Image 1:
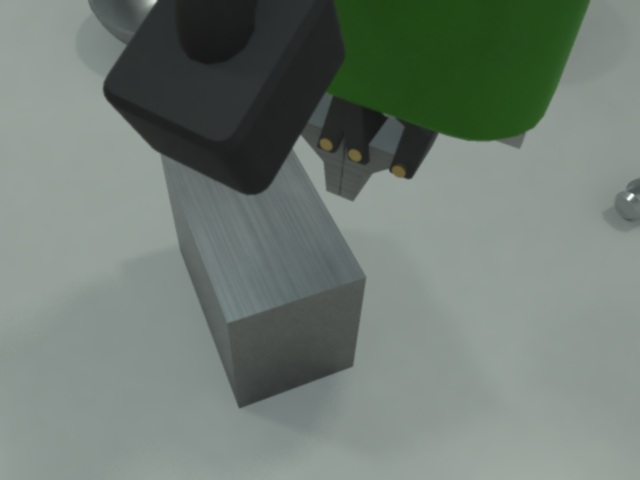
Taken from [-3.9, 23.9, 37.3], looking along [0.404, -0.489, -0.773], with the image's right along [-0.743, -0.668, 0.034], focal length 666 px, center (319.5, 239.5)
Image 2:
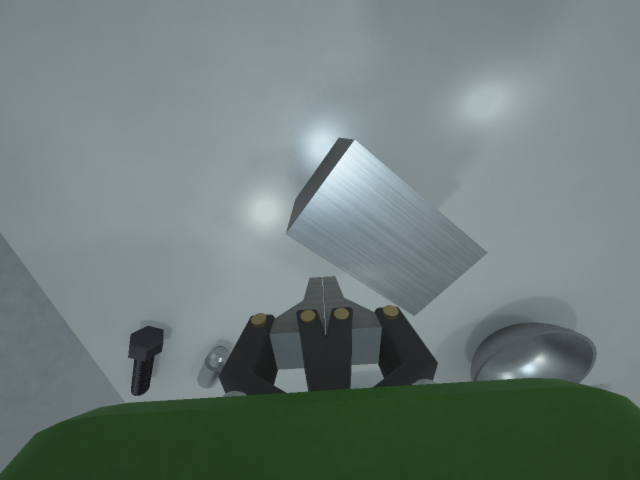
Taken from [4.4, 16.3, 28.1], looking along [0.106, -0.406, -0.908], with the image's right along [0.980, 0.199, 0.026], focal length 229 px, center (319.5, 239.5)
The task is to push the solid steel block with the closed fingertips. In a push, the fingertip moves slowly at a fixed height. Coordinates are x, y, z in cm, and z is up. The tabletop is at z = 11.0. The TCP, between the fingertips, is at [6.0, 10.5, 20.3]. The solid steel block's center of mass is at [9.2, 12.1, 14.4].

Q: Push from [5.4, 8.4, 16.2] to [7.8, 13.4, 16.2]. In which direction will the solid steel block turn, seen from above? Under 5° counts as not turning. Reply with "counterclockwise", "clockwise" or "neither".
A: clockwise
